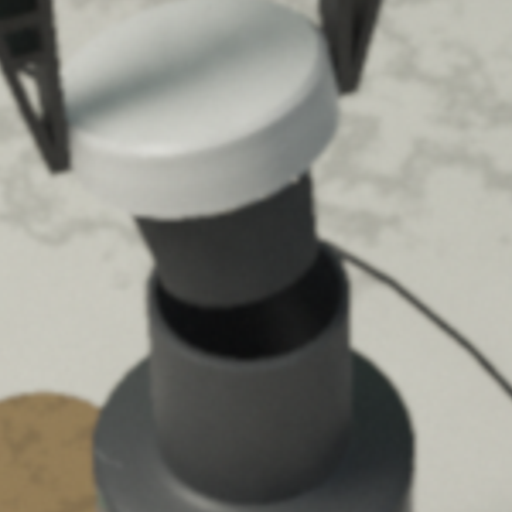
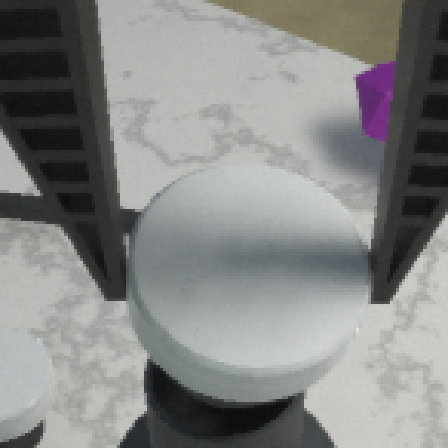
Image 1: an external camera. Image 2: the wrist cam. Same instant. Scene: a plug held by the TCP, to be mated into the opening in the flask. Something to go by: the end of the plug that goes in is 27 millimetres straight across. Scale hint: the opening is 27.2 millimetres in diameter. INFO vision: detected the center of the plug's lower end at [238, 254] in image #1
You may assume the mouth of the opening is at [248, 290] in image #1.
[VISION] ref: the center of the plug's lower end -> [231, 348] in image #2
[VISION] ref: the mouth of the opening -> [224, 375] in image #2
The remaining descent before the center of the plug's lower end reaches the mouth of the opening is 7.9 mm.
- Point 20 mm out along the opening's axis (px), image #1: [244, 193]
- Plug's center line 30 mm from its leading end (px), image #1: [190, 78]
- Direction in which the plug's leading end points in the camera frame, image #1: [0.15, 0.74, 0.66]
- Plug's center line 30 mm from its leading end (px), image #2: [250, 265]
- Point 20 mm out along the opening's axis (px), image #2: [223, 302]
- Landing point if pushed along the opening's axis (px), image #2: [231, 375]
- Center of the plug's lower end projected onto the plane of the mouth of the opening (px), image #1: [240, 291]
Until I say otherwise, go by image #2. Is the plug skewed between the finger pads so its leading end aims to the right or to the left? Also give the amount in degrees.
Left, 6°
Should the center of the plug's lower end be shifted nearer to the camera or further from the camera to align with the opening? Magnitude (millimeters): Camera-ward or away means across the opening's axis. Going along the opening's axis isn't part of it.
0 mm
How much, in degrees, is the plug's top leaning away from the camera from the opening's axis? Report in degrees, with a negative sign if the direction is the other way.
-14
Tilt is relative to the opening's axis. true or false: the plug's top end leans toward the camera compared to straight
true
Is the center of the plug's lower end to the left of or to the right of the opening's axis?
Right
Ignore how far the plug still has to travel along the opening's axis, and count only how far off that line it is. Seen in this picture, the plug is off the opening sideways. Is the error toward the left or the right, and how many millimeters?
Toward the right, 1 mm
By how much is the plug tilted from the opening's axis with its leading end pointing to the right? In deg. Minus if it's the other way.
-6
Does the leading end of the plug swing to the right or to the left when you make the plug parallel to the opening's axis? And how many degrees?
Right, 6°
